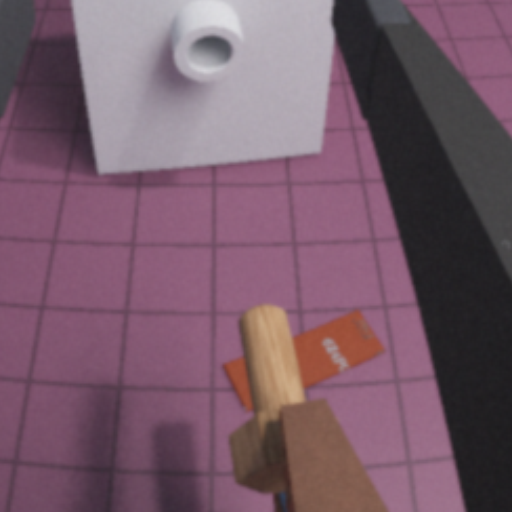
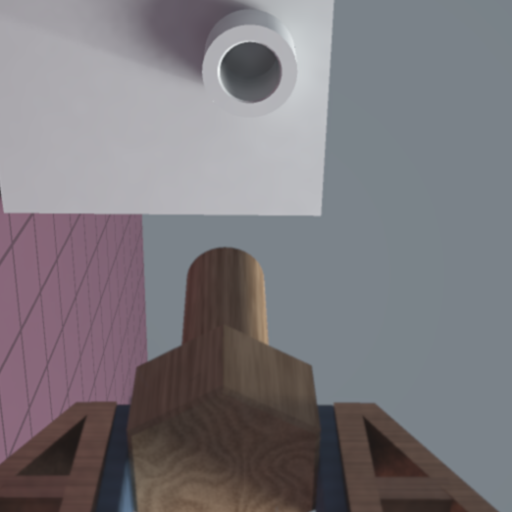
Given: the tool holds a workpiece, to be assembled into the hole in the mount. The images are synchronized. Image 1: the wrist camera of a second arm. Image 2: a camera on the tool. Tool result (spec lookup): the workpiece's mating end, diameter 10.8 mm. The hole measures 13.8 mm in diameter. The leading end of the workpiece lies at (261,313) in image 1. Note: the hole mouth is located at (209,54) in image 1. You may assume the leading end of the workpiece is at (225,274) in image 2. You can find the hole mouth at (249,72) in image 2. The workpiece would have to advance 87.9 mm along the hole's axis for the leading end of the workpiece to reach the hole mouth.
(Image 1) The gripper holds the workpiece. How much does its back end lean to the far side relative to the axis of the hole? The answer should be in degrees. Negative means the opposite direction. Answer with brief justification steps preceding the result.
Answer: Tip at (261,313)
20 mm back along its center line: (276,391)
If it were straight, that would be at (276,392)
The difference has a component of 0.7 px to the near side
At about 1.87 px/mm, that's 0.7 / 1.87 = 0.4 mm
Its back end leans asin(0.4 / 20) = 1° that way, so its tip points to the far side
So: -1
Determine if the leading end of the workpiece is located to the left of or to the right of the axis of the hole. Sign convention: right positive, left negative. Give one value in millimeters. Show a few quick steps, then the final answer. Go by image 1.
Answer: Tip at (261,313), hole at (209,54)
Gap along the axis ≈ 87.9 mm
Pushed straight in, it lands at (212,63)
Its miss has a component of 1.1 px right
Scale that way ≈ 3.3 px/mm
Offset = 1.1 / 3.3 = 0.3 mm
So: 0.3
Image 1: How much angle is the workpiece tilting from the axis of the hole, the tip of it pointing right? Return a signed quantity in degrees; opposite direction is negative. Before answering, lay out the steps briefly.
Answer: Tip at (261,313)
20 mm back along its center line: (276,391)
If it were straight, that would be at (276,392)
The difference has a component of 0.3 px right
At about 4.9 px/mm, that's 0.3 / 4.9 = 0.1 mm
Its back end leans asin(0.1 / 20) = 0° that way
So: 0
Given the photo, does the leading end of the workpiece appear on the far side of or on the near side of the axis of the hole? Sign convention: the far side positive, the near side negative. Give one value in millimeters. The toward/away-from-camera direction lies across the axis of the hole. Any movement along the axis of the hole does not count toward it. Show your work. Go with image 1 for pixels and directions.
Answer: Image 1: tip at (261,313), hole at (209,54)
Image 2: tip at (225,274), hole at (249,72)
Let g be the gap along the axis, d the offset away from image 1's camera, and s the offset to the right in image 1
s ≈ 0.3 mm
In image 1 it looks 59.2 mm out along the axis: 0.64 g + 0.77 d = 59.2
In image 2 it looks -3.7 mm across the axis (right is positive): -0.99 d + 0.11 s = -3.7
Solving: g = 88.0 mm, d = 3.8 mm
So: 3.8
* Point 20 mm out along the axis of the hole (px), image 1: (218,98)
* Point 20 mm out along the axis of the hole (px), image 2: (250,103)
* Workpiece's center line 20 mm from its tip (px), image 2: (224,359)
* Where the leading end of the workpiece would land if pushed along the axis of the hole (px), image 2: (233,75)
